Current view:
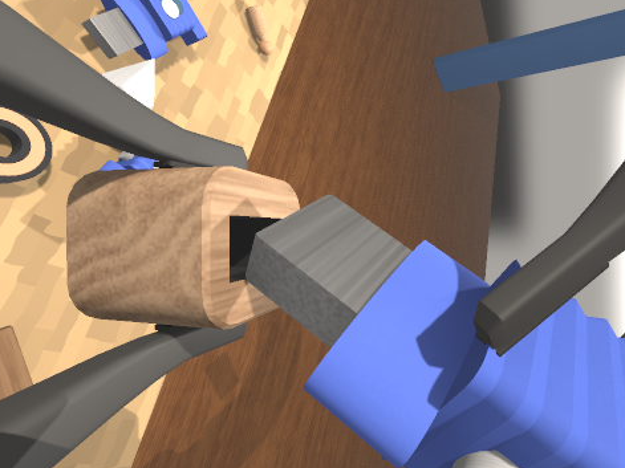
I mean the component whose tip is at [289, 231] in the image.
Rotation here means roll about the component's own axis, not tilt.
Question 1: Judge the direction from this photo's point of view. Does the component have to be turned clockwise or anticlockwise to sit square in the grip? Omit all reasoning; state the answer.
Anticlockwise
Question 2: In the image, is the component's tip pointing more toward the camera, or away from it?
Away
